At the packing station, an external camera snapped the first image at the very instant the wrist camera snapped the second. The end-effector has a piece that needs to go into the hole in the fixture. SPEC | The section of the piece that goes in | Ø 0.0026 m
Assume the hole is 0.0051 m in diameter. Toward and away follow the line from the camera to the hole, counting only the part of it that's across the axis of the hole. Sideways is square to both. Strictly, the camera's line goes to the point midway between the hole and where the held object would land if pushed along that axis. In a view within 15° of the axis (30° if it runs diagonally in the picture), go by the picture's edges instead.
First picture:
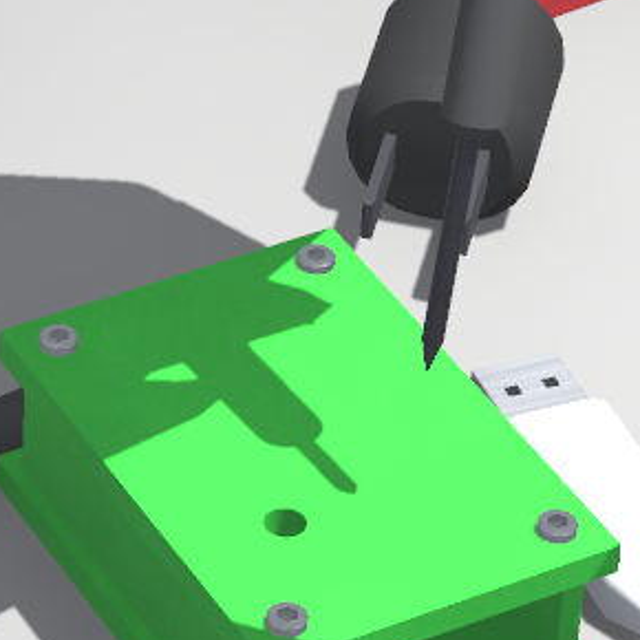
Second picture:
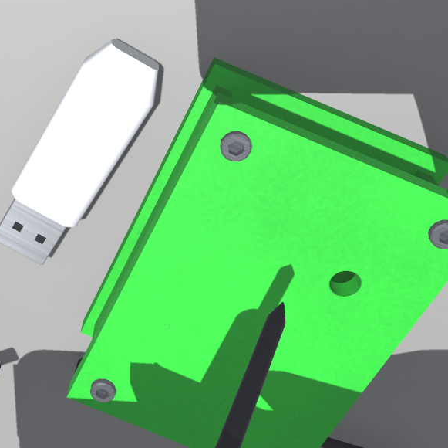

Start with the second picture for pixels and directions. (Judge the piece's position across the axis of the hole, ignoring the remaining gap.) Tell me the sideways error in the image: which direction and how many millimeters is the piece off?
Left, 9.8 mm

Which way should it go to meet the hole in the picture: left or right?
Right

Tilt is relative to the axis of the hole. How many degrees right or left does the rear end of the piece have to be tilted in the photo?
20° right.

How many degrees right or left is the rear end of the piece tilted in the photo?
20° left.

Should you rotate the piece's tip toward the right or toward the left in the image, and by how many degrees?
Toward the left, 20°

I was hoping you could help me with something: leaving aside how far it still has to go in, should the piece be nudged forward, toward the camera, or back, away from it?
back

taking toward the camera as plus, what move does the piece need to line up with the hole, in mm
-13.0 mm
